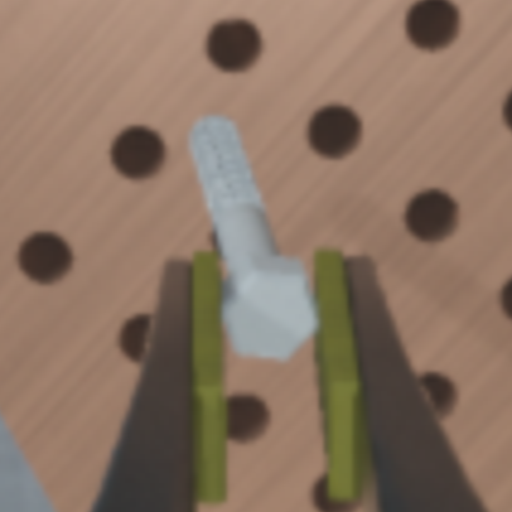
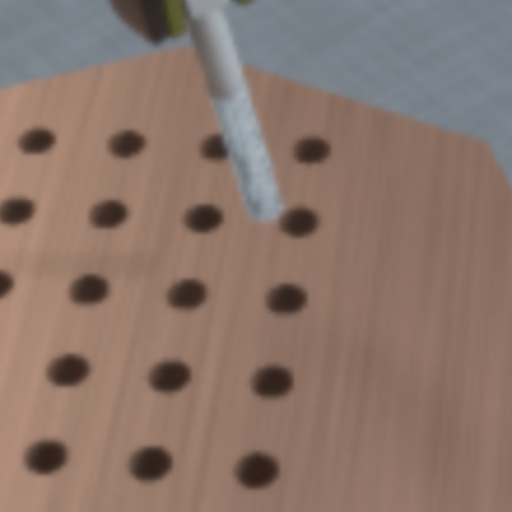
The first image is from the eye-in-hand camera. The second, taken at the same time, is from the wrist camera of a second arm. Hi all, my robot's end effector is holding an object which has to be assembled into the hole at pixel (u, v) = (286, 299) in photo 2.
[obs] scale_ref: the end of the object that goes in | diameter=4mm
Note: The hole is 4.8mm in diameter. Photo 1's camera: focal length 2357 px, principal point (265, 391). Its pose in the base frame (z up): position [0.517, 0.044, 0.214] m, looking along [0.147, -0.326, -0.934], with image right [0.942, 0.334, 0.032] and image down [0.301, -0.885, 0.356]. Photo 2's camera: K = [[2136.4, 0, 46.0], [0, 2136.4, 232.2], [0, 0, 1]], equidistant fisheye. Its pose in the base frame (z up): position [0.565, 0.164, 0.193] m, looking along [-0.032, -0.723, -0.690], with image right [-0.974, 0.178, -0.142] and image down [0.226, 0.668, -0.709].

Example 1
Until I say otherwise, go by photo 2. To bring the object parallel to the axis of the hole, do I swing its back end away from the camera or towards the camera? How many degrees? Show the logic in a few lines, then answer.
If it were straight, the object would be seen about 46° from end-on
It's seen about 50° from end-on
Its back end leans 50 - 46 = 4° away from the camera, so its tip points towards the camera
Final answer: Towards, 4°
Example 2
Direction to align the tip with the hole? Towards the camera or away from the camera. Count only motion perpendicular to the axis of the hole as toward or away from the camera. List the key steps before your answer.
Photo 2: tip at (265, 211), hole at (286, 299)
Photo 1: tip at (213, 137), hole at (234, 45)
Let g be the gap along the axis, d the offset away from photo 2's camera, and s the offset to the right in photo 2
s ≈ -1.3 mm
In photo 2 it looks 9.8 mm out along the axis: 0.69 g + 0.72 d = 9.8
In photo 1 it looks -2.3 mm across the axis (right is positive): -0.58 d - 0.82 s = -2.3
Solving: g = 8.1 mm, d = 5.8 mm
Final answer: Towards
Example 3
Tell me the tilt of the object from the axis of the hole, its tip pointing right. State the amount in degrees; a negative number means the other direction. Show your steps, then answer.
Tip at (265, 211)
20 mm back along its center line: (221, 69)
If it were straight, that would be at (251, 71)
The difference has a component of 29.9 px left
At about 9.71 px/mm, that's 29.9 / 9.71 = 3.1 mm
Its back end leans asin(3.1 / 20) = 9° that way, so its tip points right
Final answer: 9
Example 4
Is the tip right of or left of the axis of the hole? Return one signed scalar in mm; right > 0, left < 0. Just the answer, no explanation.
-1.3
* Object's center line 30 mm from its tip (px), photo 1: (265, 299)
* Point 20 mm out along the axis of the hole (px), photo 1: (239, 104)
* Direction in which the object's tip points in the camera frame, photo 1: [-0.14, -0.46, 0.88]
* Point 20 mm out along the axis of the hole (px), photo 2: (273, 165)
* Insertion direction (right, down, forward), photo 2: [0.14, 0.71, 0.69]
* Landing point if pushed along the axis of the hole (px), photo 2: (271, 263)
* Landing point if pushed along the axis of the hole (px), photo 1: (212, 112)
